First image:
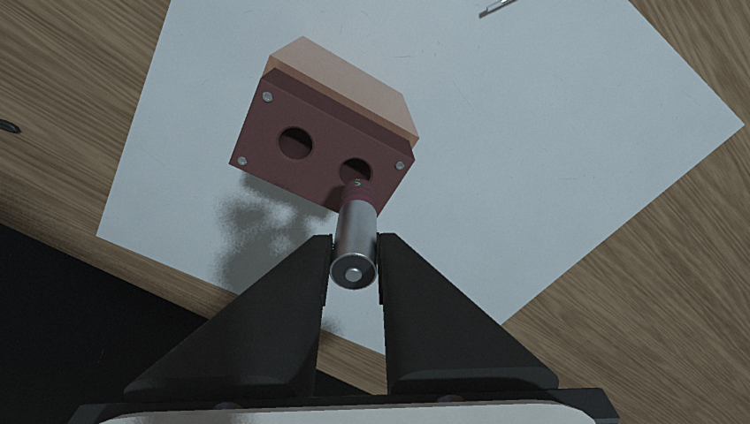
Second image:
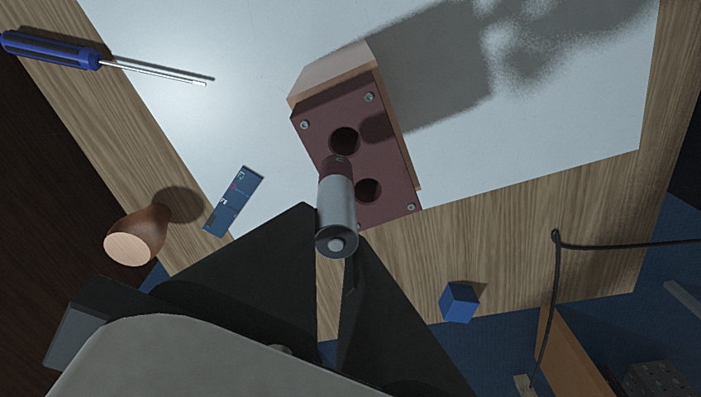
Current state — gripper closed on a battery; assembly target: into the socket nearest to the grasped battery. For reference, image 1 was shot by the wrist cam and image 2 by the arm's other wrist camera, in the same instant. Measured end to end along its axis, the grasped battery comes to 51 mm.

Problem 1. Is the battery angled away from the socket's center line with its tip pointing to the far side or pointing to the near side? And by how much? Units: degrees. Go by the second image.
Near side, 1.1°
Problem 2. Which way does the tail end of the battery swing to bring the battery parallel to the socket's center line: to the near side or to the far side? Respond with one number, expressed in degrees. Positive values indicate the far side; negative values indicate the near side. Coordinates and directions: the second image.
-1.1
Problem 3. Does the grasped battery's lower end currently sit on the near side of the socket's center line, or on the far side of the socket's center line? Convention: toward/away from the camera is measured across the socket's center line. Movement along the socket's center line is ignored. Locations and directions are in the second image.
Far side
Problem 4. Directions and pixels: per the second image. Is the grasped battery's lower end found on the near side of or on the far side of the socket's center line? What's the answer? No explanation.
Far side
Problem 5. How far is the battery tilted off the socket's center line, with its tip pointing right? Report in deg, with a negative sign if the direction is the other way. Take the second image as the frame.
-0.8
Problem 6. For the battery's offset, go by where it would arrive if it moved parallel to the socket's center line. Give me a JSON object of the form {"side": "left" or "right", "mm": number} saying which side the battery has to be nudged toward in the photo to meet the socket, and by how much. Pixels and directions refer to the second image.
{"side": "right", "mm": 4.4}
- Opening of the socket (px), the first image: (355, 174)
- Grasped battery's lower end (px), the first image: (359, 193)
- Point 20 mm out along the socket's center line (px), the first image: (353, 193)
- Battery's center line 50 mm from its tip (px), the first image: (353, 273)
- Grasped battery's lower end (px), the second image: (336, 168)
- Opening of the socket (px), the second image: (345, 142)
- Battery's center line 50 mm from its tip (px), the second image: (335, 243)
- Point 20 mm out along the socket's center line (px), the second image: (346, 158)
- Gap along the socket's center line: 0.0273 m
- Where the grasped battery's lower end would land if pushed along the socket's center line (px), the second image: (336, 145)
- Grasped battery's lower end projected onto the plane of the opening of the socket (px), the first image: (360, 167)
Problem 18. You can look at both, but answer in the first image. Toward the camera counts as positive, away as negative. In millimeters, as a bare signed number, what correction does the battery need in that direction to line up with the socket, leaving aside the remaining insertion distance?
-4.0
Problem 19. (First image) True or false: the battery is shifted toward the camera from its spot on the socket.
True
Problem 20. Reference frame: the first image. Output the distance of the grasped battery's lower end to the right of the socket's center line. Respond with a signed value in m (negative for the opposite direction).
0.0024
